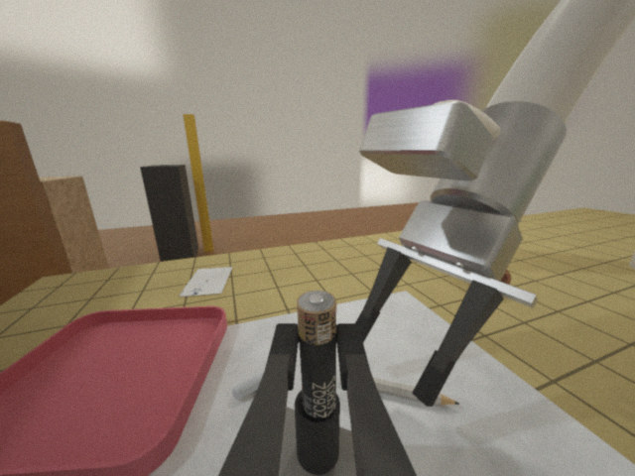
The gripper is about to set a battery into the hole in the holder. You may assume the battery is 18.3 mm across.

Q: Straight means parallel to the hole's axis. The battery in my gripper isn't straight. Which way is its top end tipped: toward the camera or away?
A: Toward the camera.
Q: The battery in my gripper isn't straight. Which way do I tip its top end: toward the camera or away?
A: Away from the camera.
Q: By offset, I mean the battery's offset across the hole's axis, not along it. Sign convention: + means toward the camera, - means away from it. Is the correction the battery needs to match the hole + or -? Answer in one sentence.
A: The correction is -.
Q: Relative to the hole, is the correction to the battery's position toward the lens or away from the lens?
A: Away from the lens
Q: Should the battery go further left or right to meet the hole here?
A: left
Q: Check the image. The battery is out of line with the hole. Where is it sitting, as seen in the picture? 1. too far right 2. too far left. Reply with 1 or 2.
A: 1
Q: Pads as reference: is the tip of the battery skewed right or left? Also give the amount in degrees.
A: 1.4° right
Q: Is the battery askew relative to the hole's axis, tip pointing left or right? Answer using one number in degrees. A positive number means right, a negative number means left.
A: 0.9
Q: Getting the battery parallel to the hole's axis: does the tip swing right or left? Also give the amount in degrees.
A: 0.9° left
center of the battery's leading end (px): (319, 401)
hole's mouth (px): (317, 403)
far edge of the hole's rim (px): (317, 388)
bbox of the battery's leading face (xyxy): [302, 386, 336, 418]
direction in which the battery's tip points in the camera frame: [0.02, 0.94, 0.35]
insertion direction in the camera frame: [0.01, 0.95, 0.31]
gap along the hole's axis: 2.6 mm
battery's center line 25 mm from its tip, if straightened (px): (319, 365)
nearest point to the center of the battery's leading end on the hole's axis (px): (317, 399)
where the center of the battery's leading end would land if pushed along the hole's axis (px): (319, 405)
